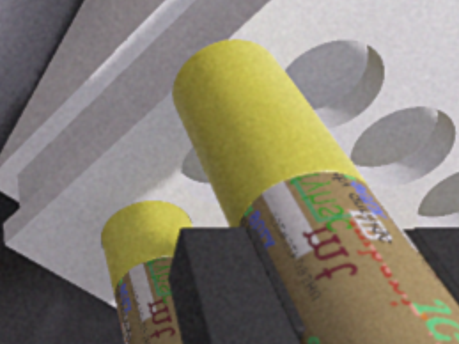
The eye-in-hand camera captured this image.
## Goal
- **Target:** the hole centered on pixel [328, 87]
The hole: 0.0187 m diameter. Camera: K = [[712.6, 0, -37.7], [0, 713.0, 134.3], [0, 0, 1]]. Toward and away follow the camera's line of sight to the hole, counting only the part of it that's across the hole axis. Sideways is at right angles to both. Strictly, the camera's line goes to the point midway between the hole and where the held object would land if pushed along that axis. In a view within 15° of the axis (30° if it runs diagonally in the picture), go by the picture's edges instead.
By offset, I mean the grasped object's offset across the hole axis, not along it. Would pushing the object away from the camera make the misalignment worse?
No

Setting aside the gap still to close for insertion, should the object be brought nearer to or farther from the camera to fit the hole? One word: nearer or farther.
farther

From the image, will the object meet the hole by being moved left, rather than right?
No
